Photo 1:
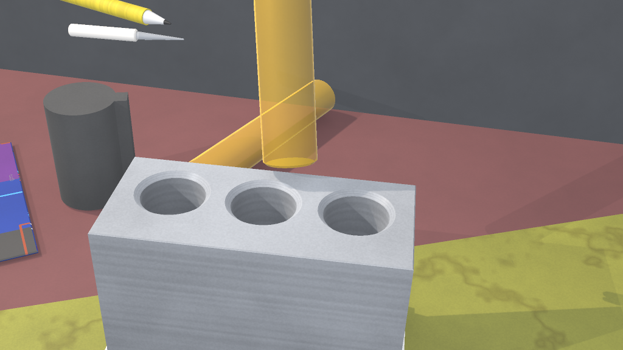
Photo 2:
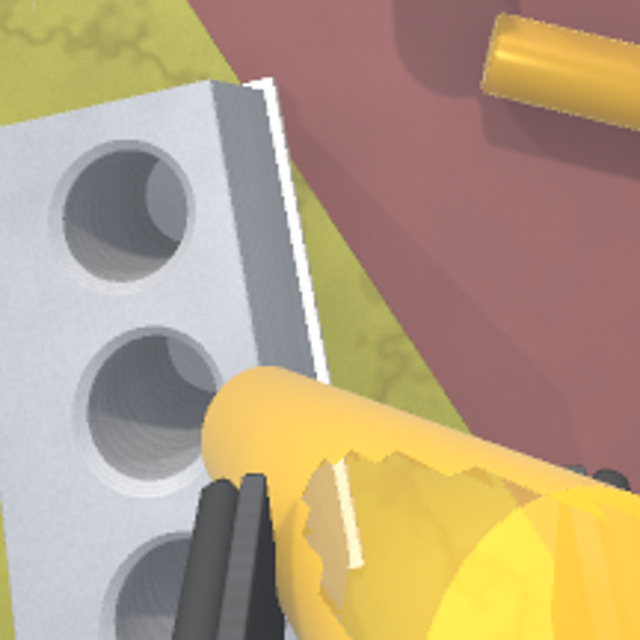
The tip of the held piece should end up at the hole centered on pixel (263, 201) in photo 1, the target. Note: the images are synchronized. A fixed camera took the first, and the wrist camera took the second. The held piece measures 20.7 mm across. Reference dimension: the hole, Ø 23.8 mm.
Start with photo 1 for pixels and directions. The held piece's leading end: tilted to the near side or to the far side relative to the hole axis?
Near side

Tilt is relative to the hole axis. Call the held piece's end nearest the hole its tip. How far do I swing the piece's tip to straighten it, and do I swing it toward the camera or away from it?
21°, away from the camera

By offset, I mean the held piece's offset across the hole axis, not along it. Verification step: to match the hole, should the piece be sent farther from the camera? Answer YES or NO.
NO

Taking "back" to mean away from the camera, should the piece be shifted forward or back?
forward

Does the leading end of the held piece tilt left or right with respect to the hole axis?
Right

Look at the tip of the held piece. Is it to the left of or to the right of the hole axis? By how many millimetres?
10 mm right
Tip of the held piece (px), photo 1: [290, 162]
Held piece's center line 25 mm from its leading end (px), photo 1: [287, 96]
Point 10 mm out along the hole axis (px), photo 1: [263, 178]
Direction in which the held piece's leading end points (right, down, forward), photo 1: [0.04, 0.97, 0.23]
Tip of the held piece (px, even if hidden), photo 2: [261, 433]
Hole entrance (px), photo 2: [149, 410]
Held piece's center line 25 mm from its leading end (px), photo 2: [287, 455]
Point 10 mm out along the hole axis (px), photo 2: [131, 430]
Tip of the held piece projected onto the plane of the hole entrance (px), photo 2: [266, 424]
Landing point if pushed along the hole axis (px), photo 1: [290, 172]
